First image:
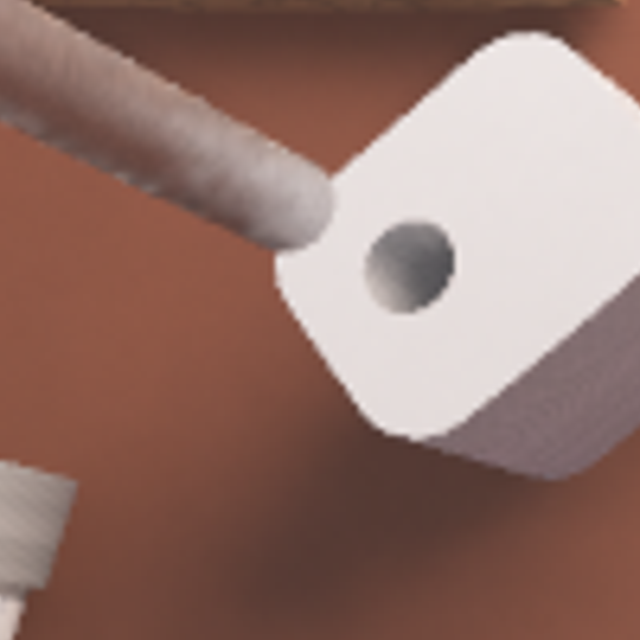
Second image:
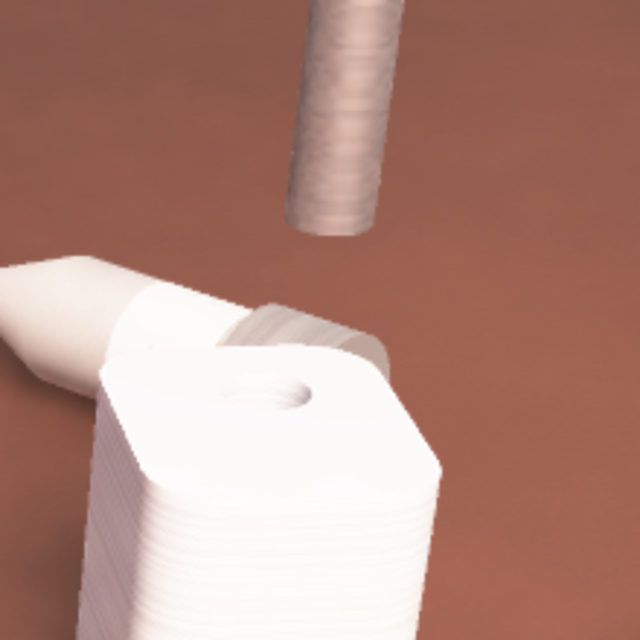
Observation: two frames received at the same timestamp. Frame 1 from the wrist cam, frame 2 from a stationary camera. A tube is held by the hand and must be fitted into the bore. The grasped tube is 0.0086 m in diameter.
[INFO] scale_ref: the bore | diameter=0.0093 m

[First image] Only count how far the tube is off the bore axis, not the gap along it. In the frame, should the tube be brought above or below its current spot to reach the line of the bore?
Below

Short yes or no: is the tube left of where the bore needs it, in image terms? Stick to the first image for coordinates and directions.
Yes

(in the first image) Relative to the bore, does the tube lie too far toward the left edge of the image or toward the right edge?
It lies too far toward the left edge.
